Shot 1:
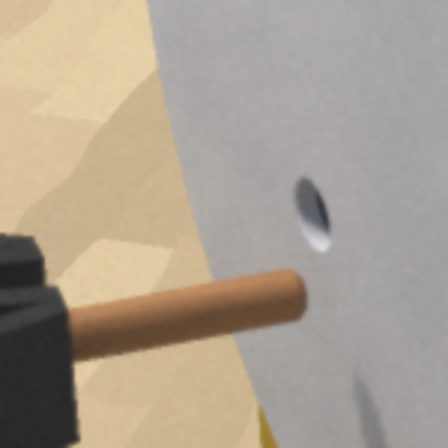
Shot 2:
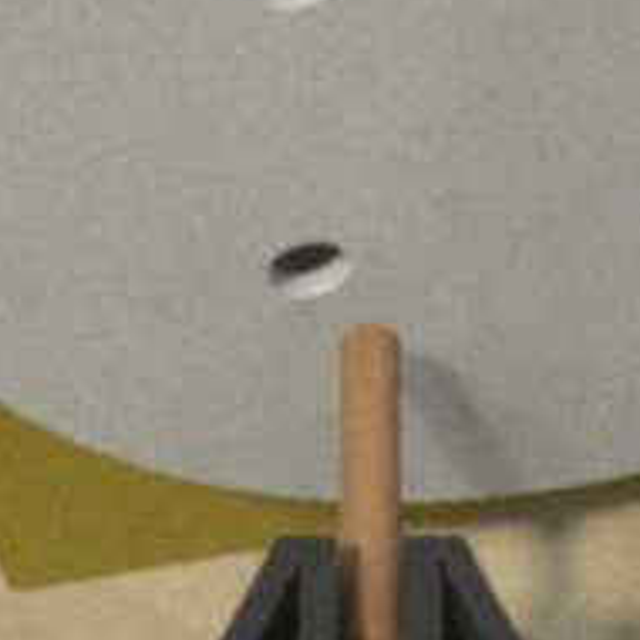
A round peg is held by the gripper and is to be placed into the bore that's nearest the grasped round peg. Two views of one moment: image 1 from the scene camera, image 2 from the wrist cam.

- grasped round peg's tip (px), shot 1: (302, 293)
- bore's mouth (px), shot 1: (312, 214)
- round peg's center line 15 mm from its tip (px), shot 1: (125, 326)
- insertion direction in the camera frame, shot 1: [0.88, -0.28, 0.38]
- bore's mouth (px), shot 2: (309, 270)
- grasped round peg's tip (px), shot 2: (370, 334)
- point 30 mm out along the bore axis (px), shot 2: (389, 636)
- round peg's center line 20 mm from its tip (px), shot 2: (370, 570)
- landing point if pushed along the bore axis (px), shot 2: (362, 299)
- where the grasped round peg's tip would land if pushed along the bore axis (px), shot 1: (337, 282)

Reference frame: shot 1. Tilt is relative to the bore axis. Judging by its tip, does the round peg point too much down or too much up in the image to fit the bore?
down

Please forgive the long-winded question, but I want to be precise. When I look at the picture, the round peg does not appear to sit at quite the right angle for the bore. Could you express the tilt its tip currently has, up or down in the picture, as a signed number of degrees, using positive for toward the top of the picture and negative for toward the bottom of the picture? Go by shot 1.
-7°

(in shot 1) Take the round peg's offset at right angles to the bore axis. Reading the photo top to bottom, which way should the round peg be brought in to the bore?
Toward the top

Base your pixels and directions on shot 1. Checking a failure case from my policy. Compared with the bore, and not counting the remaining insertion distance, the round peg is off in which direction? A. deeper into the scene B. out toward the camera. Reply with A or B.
B

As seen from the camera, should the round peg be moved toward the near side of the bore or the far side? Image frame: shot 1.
far

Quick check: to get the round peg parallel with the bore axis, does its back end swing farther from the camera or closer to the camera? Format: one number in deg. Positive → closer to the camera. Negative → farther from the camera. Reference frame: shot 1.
9

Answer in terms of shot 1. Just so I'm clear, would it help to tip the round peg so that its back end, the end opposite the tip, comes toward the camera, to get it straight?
Yes

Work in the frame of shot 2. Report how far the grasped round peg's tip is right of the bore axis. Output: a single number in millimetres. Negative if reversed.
3

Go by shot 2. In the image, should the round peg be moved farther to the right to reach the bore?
No
